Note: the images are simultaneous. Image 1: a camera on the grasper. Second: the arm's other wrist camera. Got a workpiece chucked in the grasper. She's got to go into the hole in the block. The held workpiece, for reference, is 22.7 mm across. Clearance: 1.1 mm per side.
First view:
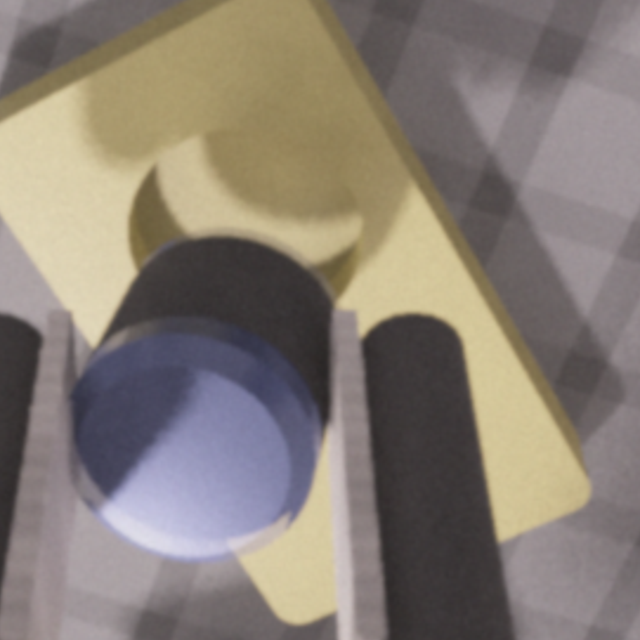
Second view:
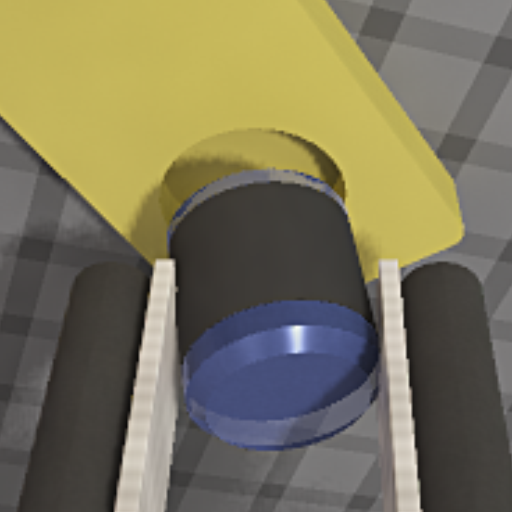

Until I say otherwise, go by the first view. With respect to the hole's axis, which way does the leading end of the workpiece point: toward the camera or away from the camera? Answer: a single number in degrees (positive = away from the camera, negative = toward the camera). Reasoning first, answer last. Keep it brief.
If it were straight, the workpiece would be seen about 30° from end-on
It's seen about 28° from end-on
Its rear end leans 30 - 28 = 2° toward the camera, so its leading end points away from the camera
Final answer: 2

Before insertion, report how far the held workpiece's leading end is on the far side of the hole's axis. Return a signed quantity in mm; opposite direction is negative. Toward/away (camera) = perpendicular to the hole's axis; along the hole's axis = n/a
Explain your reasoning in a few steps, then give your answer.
The first view: leading end at (236, 322), hole at (244, 237)
The second view: leading end at (256, 221), hole at (253, 198)
Let g be the gap along the axis, d the offset away from the first view's camera, and s the offset to the right in the first view
s ≈ 0.3 mm
In the first view it looks 8.7 mm out along the axis: 0.45 g + 0.89 d = 8.7
In the second view it looks 2.9 mm out along the axis: 0.7 g - 0.71 d - 0.08 s = 2.9
Solving: g = 9.3 mm, d = 5.1 mm
Final answer: 5.1

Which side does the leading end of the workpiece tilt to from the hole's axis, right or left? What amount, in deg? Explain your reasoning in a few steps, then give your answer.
Leading end at (236, 322)
20 mm back along its center line: (198, 421)
If it were straight, that would be at (221, 431)
The difference has a component of 24.4 px left
At about 11.13 px/mm, that's 24.4 / 11.13 = 2.2 mm
Its rear end leans asin(2.2 / 20) = 6° that way, so its leading end points right
Final answer: 6 deg right
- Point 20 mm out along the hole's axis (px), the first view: (231, 331)
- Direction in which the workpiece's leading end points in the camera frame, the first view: [0.16, -0.36, 0.92]
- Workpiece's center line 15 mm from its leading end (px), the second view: (273, 315)
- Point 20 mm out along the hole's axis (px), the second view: (257, 313)
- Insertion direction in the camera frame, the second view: [-0.06, -0.67, 0.74]
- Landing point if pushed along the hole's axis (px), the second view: (254, 170)
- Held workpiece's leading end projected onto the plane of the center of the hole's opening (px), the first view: (242, 279)
